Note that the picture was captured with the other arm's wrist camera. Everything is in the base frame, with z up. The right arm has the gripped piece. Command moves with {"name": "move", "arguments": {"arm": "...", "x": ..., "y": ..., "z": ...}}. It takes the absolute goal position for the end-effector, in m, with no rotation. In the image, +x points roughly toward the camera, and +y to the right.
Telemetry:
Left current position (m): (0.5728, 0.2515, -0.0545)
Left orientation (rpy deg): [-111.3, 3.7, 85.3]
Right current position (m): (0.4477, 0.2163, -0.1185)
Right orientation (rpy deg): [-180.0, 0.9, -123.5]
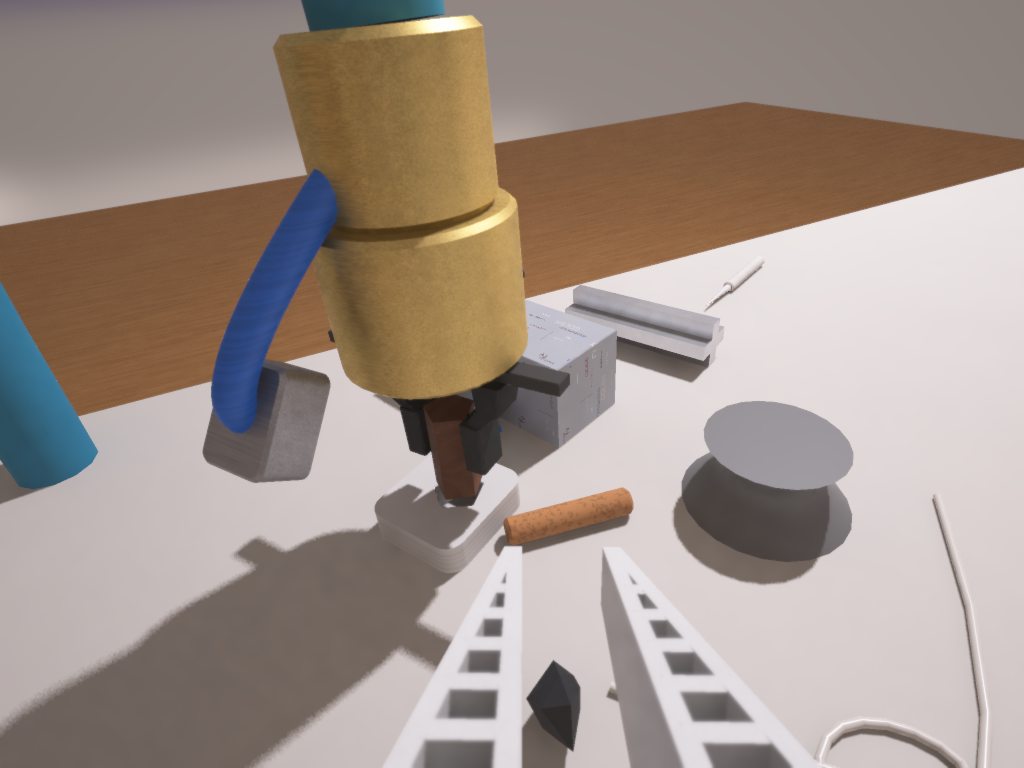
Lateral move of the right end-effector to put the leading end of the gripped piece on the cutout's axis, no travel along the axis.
{"name": "move", "arguments": {"arm": "right", "x": 0.4487, "y": 0.2152, "z": -0.1185}}
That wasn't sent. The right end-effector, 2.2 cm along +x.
{"name": "move", "arguments": {"arm": "right", "x": 0.4697, "y": 0.2163, "z": -0.1185}}
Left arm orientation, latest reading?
[-111.3, 3.7, 85.3]
